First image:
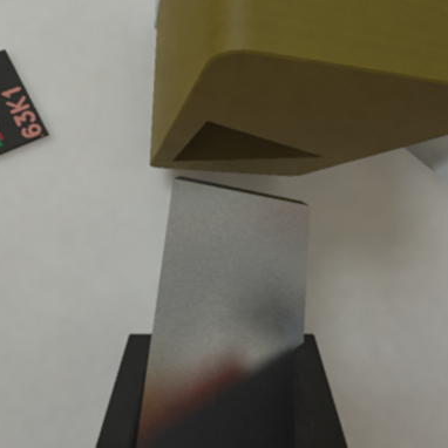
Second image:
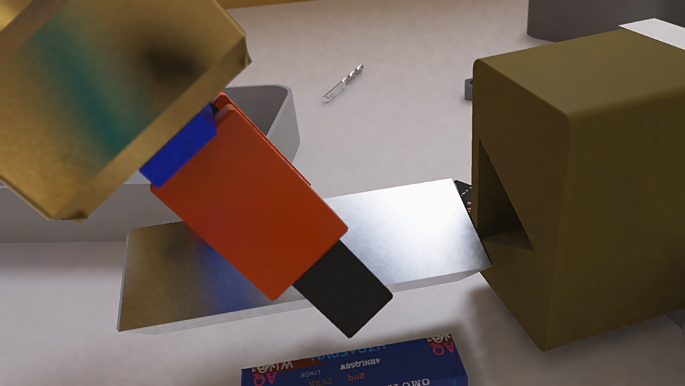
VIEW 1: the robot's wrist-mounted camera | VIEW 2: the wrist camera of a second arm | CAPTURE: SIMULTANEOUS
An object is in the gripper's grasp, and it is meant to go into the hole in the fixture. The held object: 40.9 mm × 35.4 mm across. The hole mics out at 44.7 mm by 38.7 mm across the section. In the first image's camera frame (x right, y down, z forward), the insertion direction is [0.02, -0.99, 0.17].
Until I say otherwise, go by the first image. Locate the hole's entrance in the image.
(235, 150)
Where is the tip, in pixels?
(225, 192)
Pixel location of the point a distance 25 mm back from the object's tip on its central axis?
(215, 286)
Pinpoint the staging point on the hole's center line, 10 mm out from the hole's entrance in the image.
(234, 189)
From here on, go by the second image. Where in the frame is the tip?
(469, 240)
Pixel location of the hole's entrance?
(494, 208)
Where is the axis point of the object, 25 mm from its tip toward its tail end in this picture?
(401, 252)
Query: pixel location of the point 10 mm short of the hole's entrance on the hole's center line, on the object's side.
(468, 215)
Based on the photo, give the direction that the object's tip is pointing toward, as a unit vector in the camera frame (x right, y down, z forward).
[0.98, -0.15, 0.11]
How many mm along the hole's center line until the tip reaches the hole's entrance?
10 mm
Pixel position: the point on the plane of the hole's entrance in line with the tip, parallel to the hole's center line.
(494, 234)
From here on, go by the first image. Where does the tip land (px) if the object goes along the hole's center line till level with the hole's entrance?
(226, 157)
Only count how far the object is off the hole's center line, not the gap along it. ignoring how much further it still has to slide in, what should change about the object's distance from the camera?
make it closer
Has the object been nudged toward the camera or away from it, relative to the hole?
Away from it
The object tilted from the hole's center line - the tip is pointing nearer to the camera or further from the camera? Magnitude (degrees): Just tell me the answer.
3.4 degrees further
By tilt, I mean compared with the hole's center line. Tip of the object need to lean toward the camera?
Yes
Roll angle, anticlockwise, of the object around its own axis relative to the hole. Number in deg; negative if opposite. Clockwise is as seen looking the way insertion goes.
16.2
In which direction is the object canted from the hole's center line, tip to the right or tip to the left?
Right
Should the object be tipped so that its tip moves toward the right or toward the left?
Its tip should move toward the left.
